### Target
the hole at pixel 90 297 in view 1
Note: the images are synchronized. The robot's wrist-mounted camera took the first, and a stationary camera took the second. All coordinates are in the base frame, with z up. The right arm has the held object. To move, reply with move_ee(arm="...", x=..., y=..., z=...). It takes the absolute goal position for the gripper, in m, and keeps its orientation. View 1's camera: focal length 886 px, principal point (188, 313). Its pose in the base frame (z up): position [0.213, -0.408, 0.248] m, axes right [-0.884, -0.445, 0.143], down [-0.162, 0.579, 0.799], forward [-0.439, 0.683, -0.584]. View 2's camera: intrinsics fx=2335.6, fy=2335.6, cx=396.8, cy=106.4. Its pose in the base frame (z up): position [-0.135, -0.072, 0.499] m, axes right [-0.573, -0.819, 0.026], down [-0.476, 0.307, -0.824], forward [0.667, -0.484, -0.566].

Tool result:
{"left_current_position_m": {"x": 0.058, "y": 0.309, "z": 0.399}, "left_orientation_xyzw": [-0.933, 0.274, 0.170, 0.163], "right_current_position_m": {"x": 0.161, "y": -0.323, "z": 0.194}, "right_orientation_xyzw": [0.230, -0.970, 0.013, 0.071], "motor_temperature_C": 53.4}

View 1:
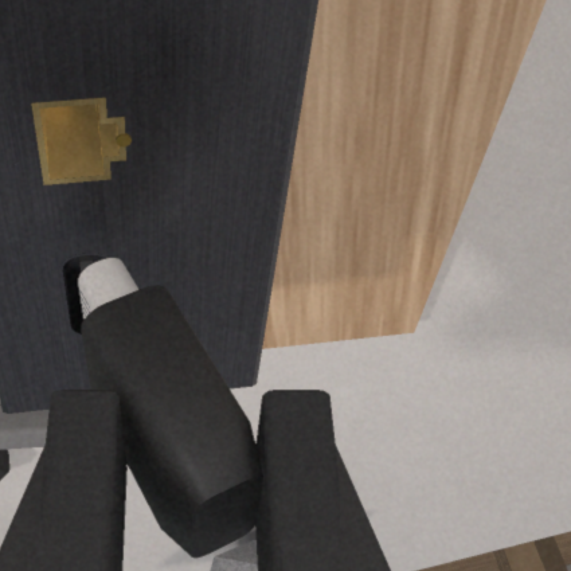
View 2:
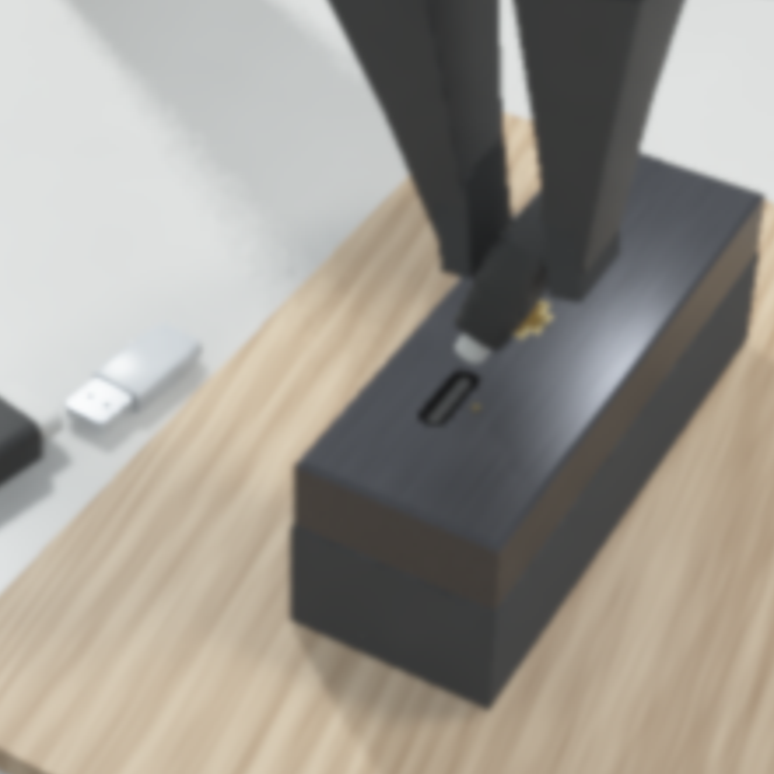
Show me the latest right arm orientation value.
[0.230, -0.970, 0.013, 0.071]
